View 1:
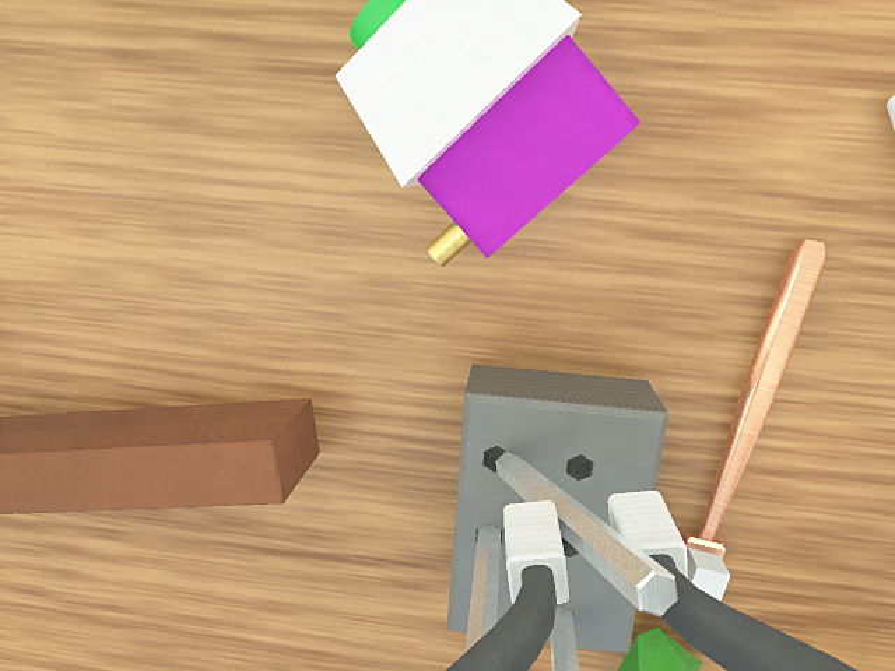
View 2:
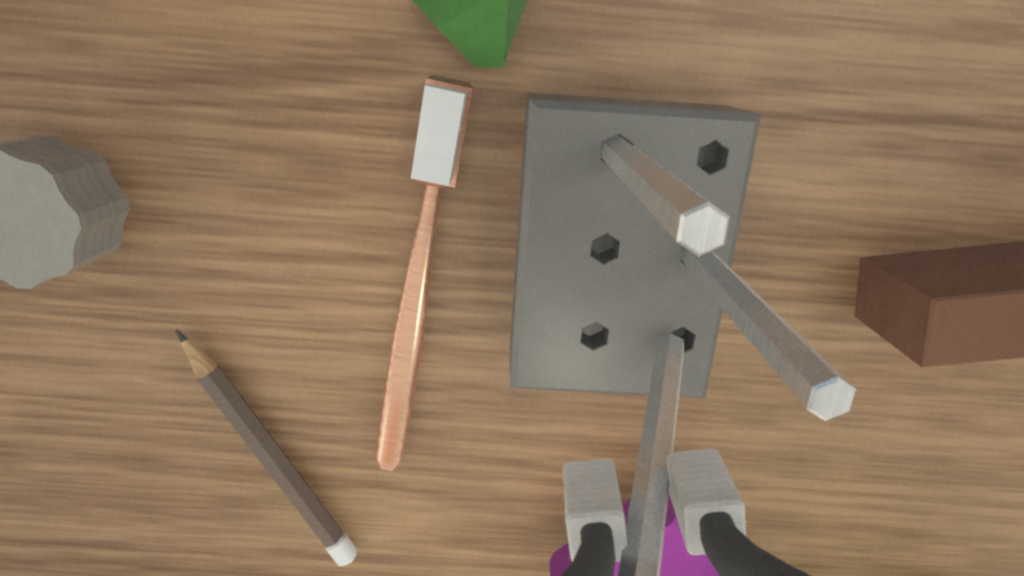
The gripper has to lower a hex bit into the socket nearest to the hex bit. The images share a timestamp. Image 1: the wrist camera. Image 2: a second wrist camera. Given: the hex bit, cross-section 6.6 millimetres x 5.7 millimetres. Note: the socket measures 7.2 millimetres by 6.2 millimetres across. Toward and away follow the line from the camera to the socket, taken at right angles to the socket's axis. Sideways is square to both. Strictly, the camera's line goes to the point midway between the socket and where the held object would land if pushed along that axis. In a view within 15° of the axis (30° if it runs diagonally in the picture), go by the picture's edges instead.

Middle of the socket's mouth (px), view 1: (496, 459)
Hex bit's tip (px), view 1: (507, 464)
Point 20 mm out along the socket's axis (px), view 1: (493, 500)
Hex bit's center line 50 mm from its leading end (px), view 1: (594, 539)
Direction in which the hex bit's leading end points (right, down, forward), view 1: [-0.20, -0.03, 0.98]
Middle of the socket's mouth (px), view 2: (681, 341)
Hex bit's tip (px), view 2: (671, 343)
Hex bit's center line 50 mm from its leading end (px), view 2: (646, 521)
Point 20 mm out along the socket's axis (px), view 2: (706, 383)
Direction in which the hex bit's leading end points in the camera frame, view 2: [0.29, -0.52, 0.80]
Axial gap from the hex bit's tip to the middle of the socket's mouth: 1.9 mm
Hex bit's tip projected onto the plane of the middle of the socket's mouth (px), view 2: (669, 340)
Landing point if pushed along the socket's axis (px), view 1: (507, 461)
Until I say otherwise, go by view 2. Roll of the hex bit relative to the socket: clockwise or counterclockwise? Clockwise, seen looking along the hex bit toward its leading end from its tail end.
Counterclockwise
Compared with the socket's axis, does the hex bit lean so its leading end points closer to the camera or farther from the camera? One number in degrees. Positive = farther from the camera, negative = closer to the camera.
-1
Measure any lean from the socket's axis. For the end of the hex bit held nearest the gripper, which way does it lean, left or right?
left
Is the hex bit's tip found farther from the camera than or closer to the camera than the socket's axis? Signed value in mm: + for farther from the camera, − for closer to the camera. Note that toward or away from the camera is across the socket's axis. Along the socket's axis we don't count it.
-1.7
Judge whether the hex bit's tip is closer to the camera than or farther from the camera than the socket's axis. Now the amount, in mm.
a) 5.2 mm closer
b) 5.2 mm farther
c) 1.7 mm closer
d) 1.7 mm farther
c
